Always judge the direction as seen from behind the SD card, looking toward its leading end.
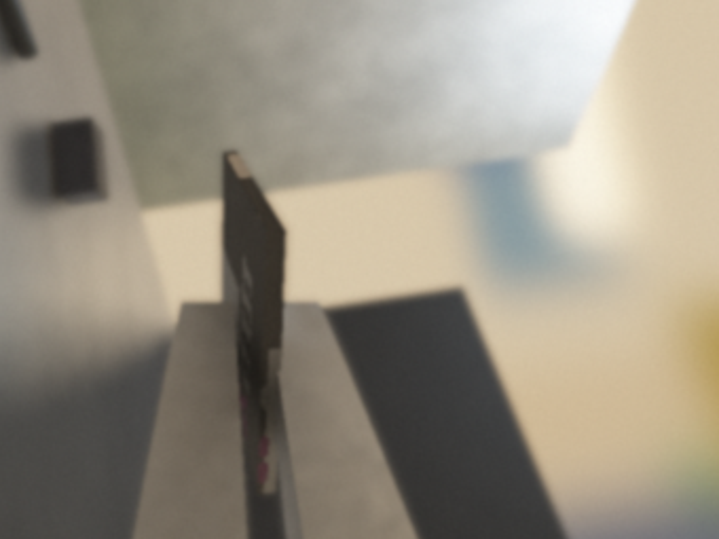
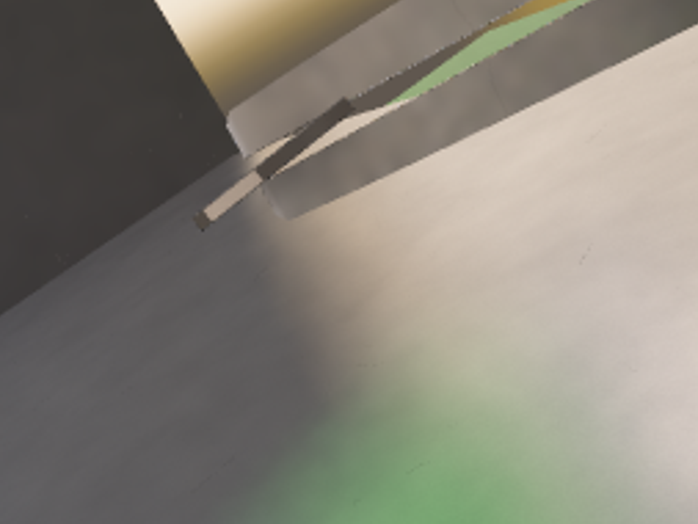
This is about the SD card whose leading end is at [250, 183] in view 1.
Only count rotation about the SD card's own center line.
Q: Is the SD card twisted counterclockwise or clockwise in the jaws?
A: clockwise
